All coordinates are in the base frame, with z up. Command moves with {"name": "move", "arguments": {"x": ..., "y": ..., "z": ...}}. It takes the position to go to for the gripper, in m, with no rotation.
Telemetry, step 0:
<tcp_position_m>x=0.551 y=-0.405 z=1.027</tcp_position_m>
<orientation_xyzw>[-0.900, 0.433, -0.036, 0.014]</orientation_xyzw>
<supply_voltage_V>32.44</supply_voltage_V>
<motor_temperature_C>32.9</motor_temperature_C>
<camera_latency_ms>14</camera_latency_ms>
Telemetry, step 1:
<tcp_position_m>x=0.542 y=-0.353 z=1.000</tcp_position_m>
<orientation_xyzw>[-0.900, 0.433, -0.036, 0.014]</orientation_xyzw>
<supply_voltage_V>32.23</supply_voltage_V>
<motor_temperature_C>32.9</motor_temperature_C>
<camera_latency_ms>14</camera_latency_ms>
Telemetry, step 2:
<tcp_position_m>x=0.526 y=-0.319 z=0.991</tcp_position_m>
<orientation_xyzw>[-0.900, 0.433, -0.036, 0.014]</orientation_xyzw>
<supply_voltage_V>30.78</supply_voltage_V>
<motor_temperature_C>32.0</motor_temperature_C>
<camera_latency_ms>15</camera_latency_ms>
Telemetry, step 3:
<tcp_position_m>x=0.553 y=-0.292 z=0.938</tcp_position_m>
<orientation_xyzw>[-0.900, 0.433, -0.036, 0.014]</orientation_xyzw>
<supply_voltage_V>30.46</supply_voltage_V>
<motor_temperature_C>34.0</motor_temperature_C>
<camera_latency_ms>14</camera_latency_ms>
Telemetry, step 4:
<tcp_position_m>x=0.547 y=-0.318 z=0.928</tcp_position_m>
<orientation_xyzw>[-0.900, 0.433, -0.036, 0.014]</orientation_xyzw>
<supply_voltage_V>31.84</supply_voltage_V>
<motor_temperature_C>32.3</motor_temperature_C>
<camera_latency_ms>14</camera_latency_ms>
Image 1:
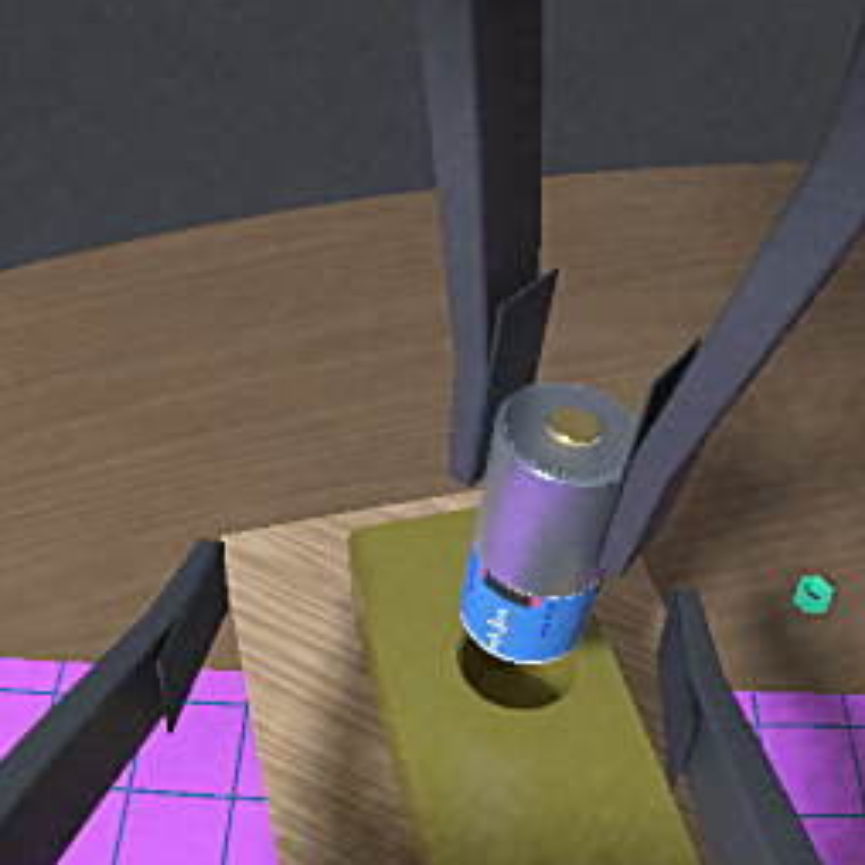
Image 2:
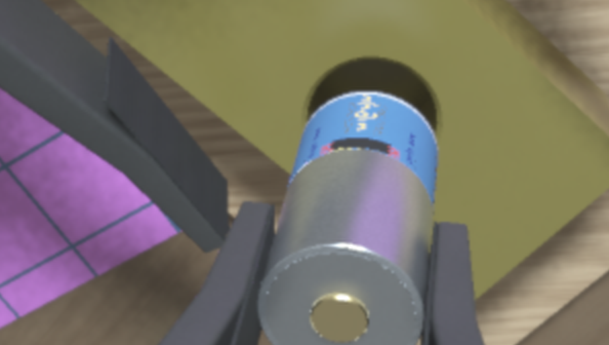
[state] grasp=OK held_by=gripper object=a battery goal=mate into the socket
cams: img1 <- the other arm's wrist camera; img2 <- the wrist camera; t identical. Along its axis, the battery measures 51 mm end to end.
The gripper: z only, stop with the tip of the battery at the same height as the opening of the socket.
{"name": "move", "arguments": {"x": 0.547, "y": -0.318, "z": 0.910}}
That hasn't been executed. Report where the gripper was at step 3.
x=0.553 y=-0.292 z=0.938
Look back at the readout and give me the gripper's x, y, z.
x=0.547 y=-0.318 z=0.928
